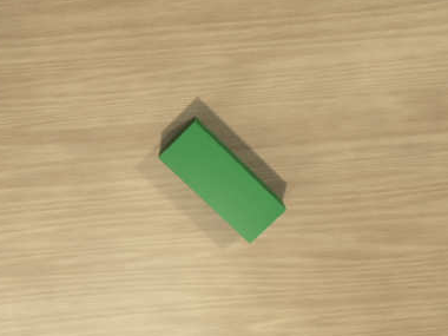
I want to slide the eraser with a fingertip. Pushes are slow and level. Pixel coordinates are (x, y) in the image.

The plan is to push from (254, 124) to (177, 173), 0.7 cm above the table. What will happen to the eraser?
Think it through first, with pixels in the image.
In the image, it goes mostly left.
The center of mass is at (222, 179).
The push's line passes above the center of mass.
Pushing left, above the center of mass, turns it counterclockwise.
Answer: It slides, and turns counterclockwise by about 45° (seen from above).
